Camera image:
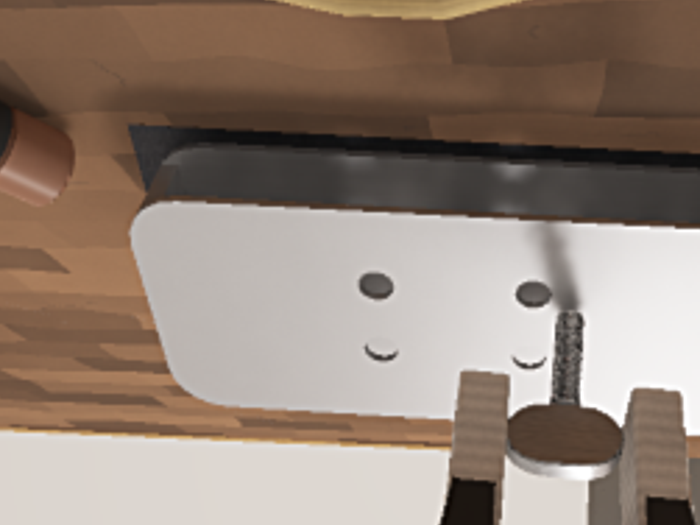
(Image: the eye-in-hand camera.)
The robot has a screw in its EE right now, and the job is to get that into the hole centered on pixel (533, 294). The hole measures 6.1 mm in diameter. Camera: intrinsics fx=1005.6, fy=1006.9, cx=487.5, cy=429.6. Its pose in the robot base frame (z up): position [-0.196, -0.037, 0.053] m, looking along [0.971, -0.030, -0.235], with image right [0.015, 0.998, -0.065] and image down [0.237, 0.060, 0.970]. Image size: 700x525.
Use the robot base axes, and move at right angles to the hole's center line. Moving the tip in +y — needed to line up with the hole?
no
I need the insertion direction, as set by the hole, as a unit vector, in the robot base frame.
[0.47, 0.00, -0.88]
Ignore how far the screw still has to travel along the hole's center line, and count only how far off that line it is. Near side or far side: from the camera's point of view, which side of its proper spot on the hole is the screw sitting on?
Far side
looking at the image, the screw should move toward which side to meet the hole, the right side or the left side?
the left side
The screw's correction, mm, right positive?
-6 mm
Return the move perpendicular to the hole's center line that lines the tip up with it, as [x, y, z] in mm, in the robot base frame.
[-3.3, -6.4, -1.8]
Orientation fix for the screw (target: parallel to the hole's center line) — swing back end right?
yes
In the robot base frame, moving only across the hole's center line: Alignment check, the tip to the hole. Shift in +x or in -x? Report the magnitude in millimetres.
-x, 3 mm
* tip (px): [570, 320]
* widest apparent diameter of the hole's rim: 36 px
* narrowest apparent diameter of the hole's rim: 28 px
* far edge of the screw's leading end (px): [569, 331]
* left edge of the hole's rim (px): [515, 294]
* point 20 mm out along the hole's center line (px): [528, 381]
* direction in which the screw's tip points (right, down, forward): [0.09, -0.73, 0.68]
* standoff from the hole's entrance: 1 mm
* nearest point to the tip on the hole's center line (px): [533, 300]
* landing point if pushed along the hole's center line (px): [570, 314]
